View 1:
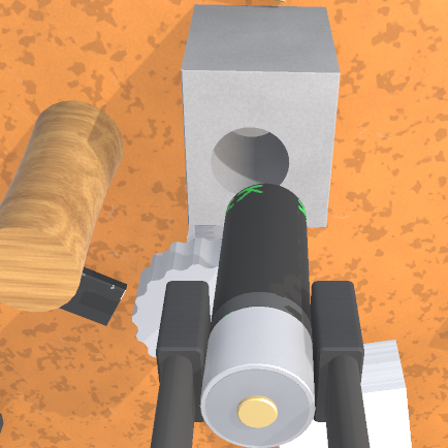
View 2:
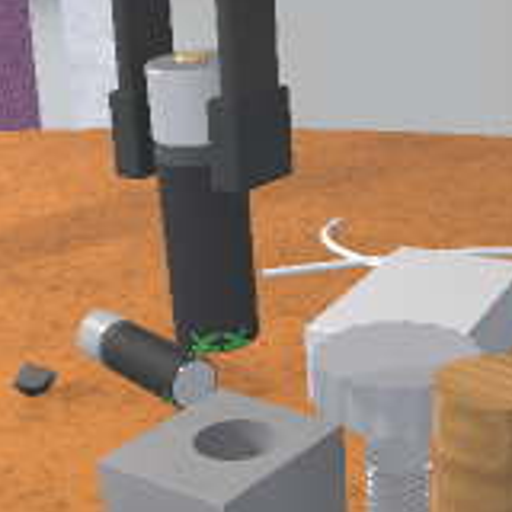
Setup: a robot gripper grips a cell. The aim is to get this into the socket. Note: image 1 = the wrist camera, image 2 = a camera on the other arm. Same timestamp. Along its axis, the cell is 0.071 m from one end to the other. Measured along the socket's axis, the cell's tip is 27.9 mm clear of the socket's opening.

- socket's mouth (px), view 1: [250, 163]
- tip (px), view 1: [265, 219]
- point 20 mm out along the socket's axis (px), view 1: [249, 200]
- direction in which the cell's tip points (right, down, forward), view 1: [0.03, -0.58, 0.82]
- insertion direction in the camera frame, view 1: [0.00, -0.63, 0.78]
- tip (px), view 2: [217, 334]
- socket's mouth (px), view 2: [236, 439]
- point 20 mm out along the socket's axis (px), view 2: [230, 368]
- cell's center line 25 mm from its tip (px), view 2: [208, 241]
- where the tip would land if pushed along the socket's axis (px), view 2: [225, 433]
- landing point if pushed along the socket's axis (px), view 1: [265, 166]
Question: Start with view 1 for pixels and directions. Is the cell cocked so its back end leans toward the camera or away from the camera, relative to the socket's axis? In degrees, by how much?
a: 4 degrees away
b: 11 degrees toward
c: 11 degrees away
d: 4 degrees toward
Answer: d
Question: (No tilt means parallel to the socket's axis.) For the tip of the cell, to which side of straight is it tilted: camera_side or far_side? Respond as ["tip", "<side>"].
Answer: ["tip", "far_side"]
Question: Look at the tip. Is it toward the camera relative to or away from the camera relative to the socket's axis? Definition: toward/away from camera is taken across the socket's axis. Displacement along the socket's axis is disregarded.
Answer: away
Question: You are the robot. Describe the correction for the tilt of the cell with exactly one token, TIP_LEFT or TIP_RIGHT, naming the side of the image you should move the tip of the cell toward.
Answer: TIP_LEFT
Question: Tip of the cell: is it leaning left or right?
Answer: Right.
